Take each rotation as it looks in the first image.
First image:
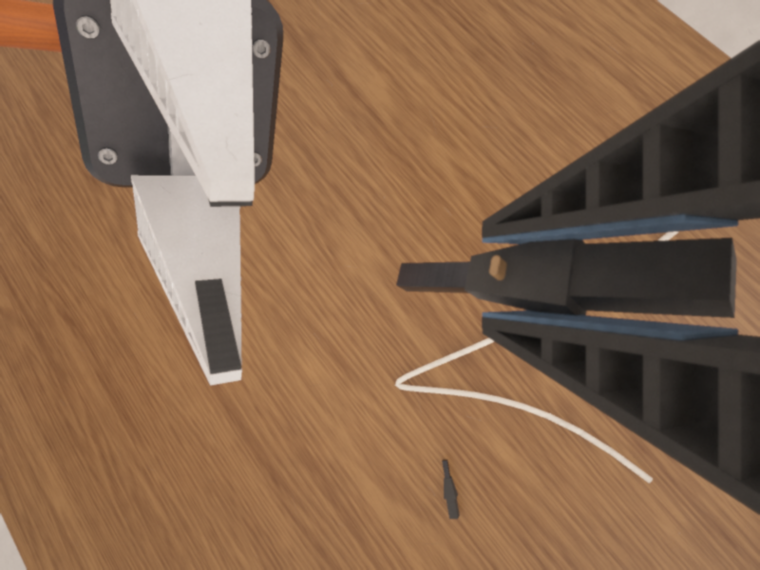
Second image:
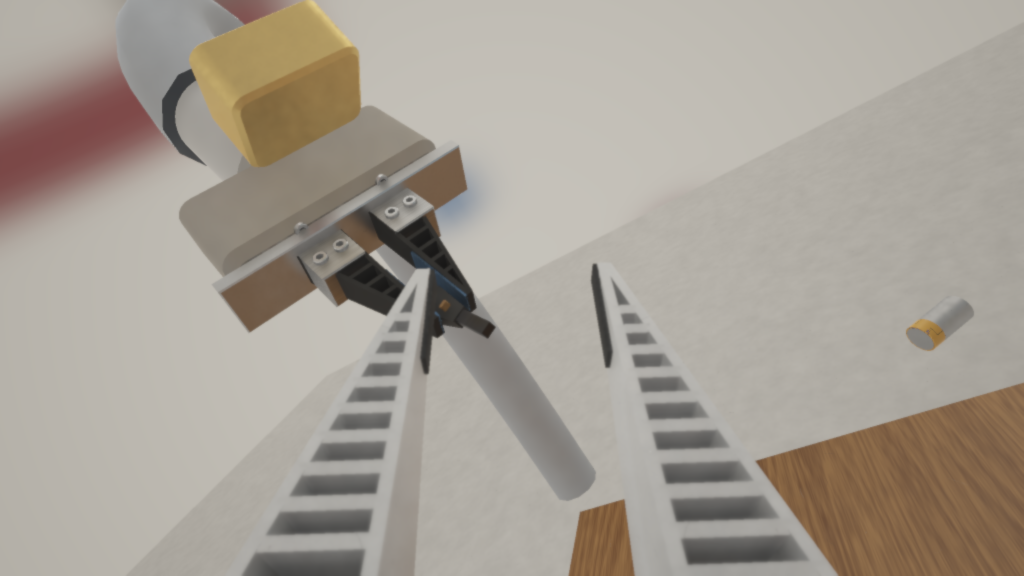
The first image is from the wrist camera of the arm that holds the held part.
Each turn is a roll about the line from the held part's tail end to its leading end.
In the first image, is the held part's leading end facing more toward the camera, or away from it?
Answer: away
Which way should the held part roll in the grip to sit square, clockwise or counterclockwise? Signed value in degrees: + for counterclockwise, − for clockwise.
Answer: 20
